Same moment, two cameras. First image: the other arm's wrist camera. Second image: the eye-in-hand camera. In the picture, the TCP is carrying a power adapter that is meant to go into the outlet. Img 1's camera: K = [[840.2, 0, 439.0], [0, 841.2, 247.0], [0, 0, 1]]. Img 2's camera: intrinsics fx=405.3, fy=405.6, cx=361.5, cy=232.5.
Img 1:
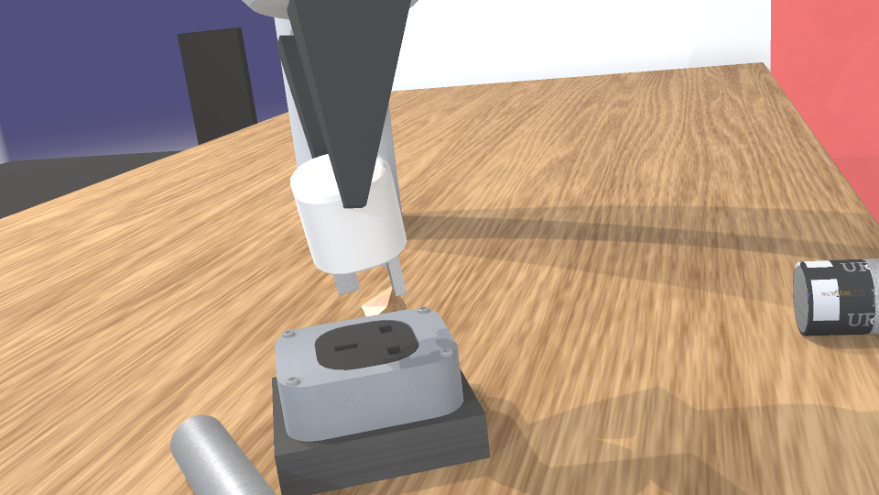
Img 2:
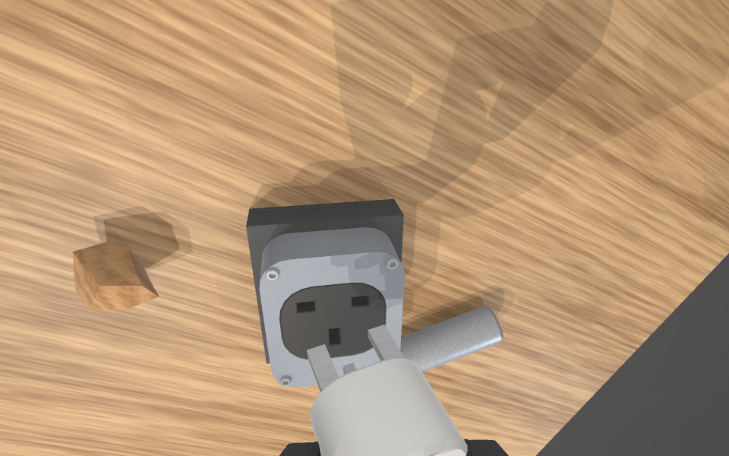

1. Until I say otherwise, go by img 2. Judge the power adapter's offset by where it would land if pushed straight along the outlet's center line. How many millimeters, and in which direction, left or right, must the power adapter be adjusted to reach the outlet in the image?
3 mm, left

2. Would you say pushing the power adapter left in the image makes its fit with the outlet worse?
No

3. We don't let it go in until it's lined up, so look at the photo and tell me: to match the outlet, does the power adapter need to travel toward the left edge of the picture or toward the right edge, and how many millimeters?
Toward the left edge, 3 mm

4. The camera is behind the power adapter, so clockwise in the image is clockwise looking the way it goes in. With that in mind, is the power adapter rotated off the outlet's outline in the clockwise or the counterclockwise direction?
It's rotated off in the counterclockwise direction.

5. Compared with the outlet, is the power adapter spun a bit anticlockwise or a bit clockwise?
anticlockwise

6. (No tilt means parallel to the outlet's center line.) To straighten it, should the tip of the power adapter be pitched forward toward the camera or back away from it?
The tip should be pitched back away from the camera.

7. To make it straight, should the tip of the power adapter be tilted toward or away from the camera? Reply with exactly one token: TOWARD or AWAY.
AWAY

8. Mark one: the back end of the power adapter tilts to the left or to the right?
right

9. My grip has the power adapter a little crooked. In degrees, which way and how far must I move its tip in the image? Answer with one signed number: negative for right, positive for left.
-12°

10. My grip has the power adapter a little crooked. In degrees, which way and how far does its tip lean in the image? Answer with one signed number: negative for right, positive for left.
12°

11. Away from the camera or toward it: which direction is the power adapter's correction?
Away from the camera.

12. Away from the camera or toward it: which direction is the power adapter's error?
Toward the camera.
